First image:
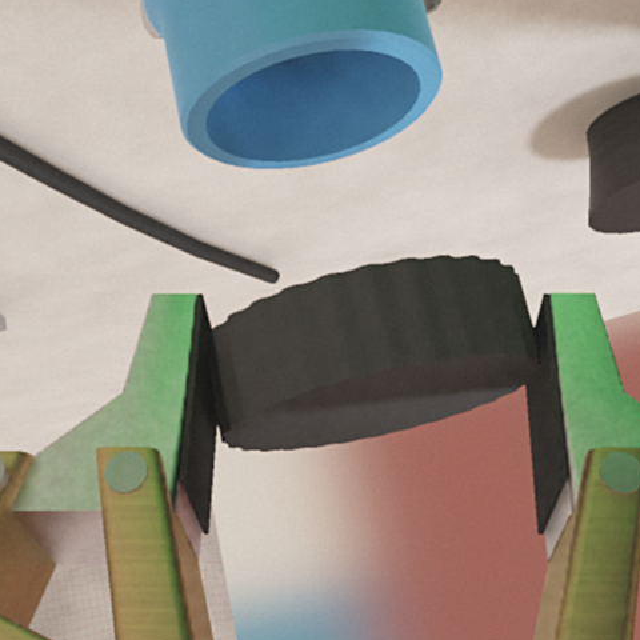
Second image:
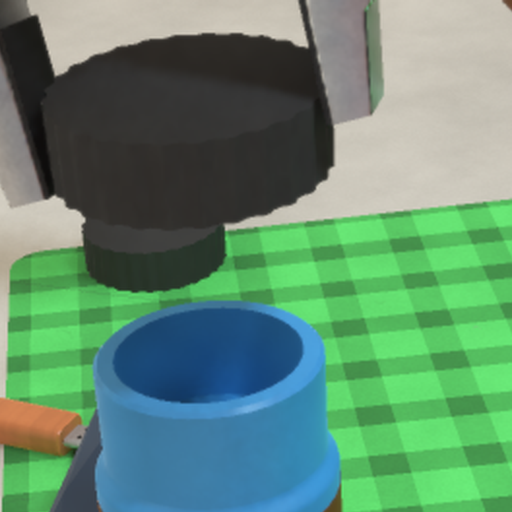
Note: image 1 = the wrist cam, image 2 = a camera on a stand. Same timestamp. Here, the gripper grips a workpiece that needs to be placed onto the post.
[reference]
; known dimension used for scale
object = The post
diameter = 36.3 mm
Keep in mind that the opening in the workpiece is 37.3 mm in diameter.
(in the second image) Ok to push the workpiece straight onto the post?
Yes. It's lined up and straight, so push it straight on.
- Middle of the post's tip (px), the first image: (314, 110)
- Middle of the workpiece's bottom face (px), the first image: (362, 317)
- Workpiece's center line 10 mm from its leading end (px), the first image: (380, 392)
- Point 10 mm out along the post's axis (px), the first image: (329, 176)
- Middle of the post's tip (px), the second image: (207, 353)
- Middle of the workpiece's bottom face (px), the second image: (192, 167)
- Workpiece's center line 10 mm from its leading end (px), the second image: (187, 99)
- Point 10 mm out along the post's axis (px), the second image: (203, 295)
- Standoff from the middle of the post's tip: 30.1 mm
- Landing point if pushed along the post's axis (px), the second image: (207, 353)
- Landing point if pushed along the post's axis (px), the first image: (314, 110)
